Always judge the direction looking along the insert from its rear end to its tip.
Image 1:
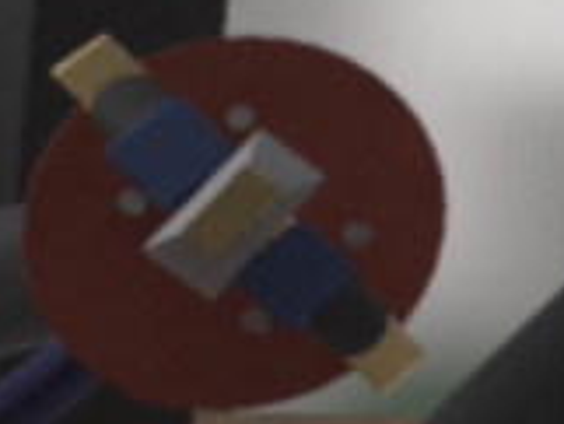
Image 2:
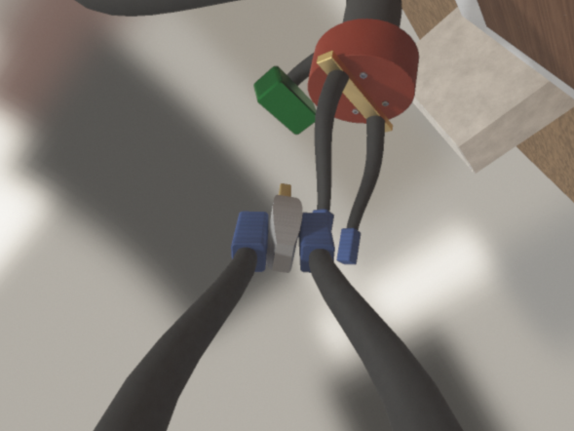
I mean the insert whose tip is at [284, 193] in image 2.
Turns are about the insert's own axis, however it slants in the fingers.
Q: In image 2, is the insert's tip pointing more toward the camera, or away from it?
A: Away
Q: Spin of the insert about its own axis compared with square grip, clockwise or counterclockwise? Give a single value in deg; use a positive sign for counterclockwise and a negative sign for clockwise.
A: -8
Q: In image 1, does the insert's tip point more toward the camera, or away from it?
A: Toward
